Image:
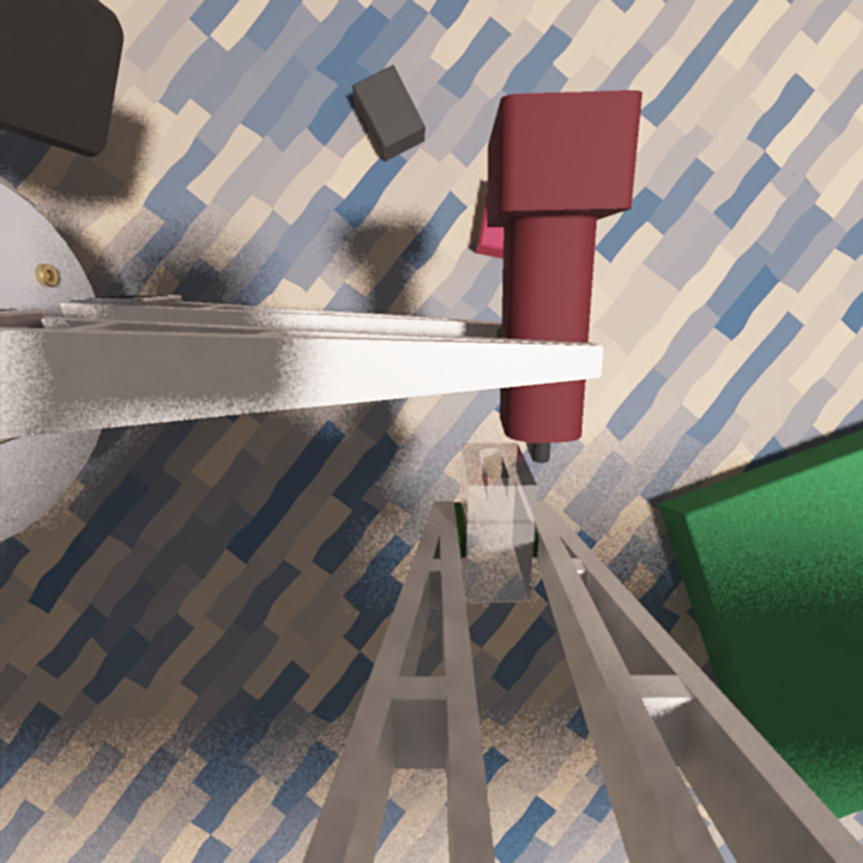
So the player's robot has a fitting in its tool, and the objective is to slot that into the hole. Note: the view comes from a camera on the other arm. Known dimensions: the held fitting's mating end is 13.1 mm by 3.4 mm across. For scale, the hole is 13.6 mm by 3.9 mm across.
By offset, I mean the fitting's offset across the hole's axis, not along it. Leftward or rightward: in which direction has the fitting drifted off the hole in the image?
Rightward

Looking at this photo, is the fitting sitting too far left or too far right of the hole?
It's sitting too far right.

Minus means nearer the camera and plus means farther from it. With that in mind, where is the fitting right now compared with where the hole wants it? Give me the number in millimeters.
+5.8 mm

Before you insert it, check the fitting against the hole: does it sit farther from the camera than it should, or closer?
Farther

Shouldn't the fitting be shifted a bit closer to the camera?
Yes

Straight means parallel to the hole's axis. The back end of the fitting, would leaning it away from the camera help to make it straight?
No

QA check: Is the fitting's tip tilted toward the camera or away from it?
The tip is tilted 2° toward the camera.

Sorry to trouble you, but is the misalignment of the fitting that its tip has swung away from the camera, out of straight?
No
